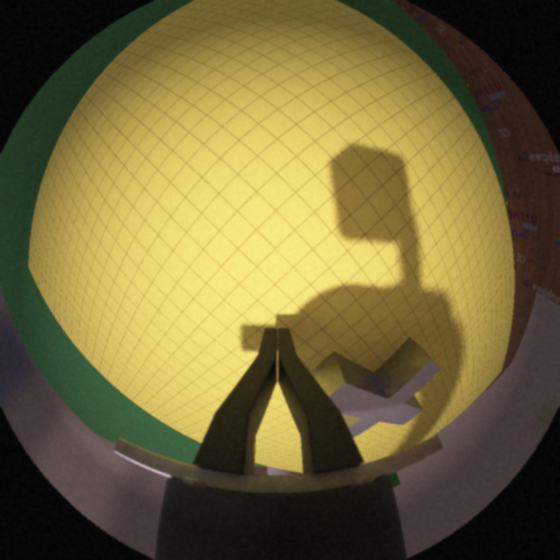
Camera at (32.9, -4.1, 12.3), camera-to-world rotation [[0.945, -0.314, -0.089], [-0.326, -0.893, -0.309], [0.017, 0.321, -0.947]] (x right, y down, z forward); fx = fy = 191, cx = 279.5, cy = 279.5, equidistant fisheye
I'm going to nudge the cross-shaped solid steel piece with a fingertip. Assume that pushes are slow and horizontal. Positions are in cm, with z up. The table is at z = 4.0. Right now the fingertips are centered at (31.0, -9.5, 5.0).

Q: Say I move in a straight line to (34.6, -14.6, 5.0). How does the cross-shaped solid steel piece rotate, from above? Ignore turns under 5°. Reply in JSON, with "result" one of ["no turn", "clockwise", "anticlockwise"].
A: {"result": "no turn"}
